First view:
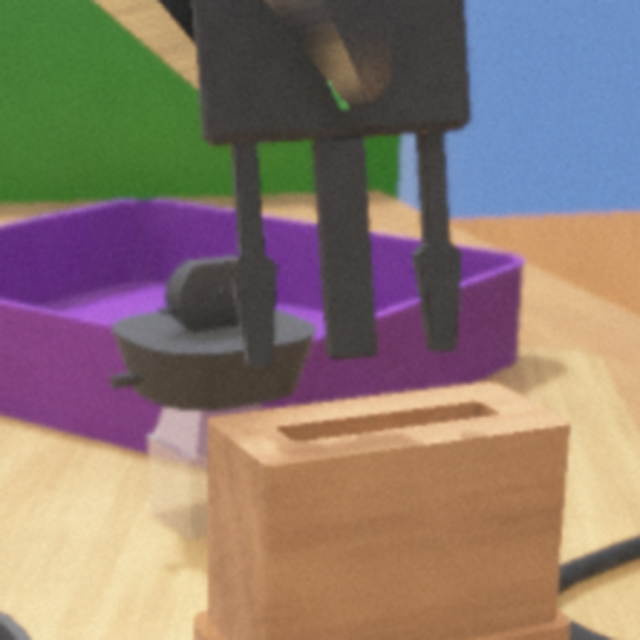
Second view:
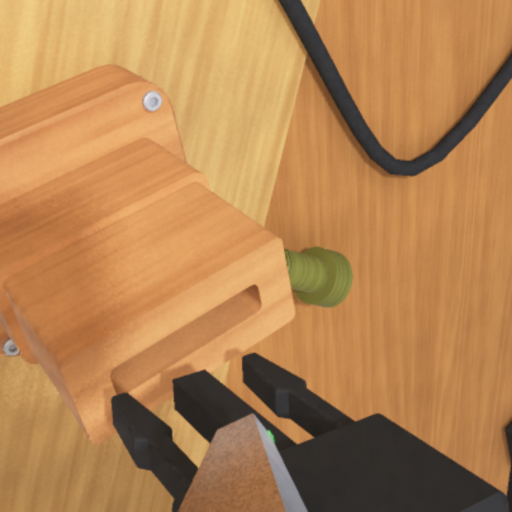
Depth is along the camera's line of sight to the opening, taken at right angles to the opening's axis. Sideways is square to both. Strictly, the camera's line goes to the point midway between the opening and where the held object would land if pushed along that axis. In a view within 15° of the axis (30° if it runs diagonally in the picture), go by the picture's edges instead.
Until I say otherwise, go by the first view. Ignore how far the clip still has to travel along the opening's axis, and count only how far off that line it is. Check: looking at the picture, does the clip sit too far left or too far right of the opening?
Too far left
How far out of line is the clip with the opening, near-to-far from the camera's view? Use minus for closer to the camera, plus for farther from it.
-3.1 mm
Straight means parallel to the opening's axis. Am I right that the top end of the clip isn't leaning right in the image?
Yes
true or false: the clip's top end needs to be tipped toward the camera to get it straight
true
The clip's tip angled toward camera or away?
toward
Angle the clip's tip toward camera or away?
away
